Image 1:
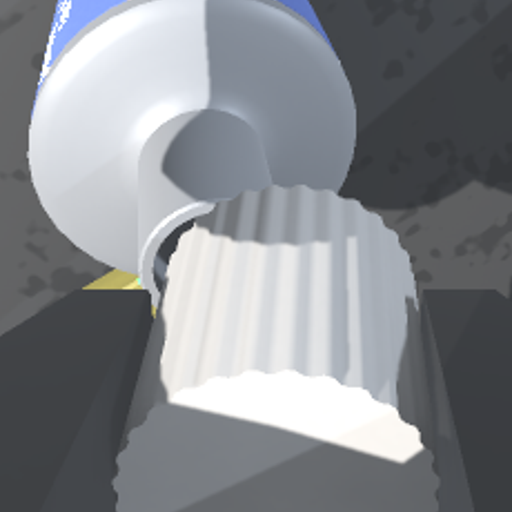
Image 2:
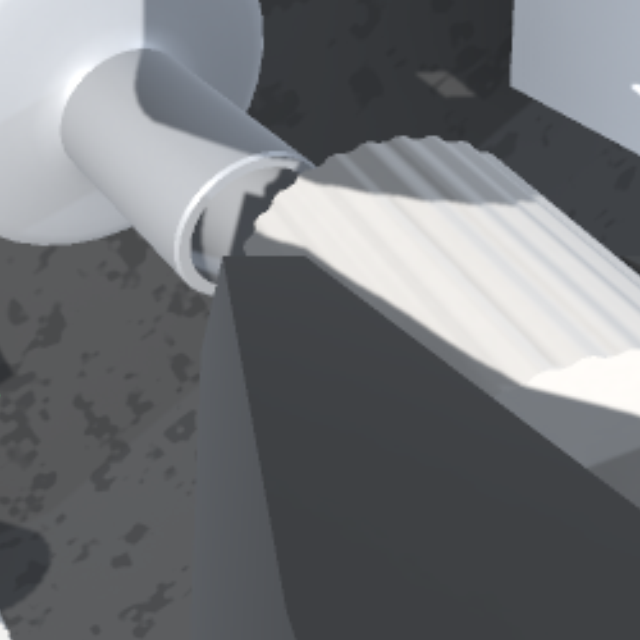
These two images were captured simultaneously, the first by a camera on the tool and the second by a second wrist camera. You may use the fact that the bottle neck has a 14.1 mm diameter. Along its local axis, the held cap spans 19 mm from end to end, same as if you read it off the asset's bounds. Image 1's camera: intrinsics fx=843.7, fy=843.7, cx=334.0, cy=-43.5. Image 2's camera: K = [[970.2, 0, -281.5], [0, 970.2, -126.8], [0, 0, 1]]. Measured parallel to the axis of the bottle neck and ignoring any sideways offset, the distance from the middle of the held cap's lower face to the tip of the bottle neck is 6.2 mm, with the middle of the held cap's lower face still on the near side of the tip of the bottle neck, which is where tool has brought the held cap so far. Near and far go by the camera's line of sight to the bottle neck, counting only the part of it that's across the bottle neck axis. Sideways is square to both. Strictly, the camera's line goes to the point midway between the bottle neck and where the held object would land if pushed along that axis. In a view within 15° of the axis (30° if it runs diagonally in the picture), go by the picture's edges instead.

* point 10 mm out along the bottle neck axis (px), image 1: (226, 344)
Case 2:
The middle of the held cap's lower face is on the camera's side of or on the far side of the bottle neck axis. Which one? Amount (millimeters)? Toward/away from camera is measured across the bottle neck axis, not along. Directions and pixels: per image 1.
camera's side, 0.5 mm
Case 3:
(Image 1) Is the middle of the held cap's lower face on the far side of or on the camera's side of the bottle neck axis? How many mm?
camera's side, 0.5 mm
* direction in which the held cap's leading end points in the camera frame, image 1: [0.00, -0.34, 0.94]
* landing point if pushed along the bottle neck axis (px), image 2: (319, 204)
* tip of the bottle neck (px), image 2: (253, 227)
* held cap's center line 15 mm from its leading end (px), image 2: (539, 429)
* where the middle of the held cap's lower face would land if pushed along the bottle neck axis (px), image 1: (279, 244)
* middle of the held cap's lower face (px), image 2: (383, 255)
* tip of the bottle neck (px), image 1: (215, 264)
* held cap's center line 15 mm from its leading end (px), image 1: (280, 440)
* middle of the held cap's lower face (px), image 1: (290, 289)
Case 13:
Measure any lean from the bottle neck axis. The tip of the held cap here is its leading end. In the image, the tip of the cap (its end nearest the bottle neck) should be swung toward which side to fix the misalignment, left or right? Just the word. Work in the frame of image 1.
left
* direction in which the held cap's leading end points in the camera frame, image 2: [0.00, -0.34, 0.94]
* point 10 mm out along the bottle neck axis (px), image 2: (354, 319)
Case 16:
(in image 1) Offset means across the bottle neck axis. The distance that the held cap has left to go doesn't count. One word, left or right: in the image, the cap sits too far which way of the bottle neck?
right
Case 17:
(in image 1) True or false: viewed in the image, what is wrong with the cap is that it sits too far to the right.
True
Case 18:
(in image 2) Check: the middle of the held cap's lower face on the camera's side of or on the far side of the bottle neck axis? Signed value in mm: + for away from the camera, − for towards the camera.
3.7
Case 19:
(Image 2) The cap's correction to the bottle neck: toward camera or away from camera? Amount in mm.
Toward camera, 3.7 mm.
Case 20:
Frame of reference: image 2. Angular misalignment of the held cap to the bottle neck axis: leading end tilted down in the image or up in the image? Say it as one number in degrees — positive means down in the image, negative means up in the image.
-9
